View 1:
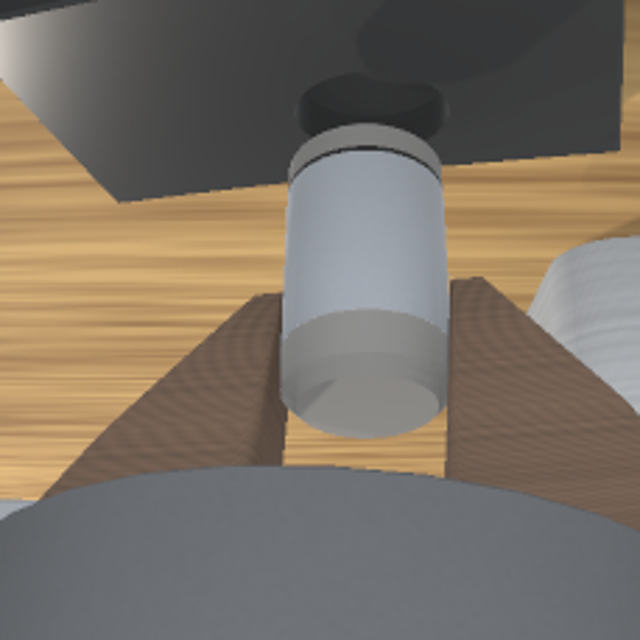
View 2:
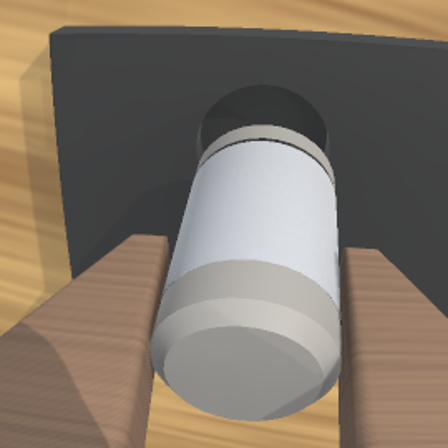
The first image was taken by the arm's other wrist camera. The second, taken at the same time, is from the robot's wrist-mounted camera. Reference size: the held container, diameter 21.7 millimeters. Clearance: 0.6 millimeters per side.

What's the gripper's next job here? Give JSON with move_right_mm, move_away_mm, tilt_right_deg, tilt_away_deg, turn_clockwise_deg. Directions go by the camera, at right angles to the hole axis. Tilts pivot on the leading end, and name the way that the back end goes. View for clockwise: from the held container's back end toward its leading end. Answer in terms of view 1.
{"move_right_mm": 0.9, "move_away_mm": 1.2, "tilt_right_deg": 0, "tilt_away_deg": 11, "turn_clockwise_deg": 0}
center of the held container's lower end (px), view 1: (365, 164)
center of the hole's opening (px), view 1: (371, 114)
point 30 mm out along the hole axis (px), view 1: (373, 302)
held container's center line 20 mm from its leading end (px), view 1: (366, 280)
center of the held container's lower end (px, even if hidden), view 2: (265, 178)
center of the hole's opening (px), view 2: (262, 149)
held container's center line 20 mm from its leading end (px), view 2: (256, 264)
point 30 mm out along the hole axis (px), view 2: (258, 234)
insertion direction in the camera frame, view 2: [0.04, -0.42, 0.91]
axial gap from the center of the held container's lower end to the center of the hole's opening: 9 mm
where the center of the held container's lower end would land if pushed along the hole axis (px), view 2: (266, 156)
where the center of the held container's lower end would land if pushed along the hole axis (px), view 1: (365, 110)
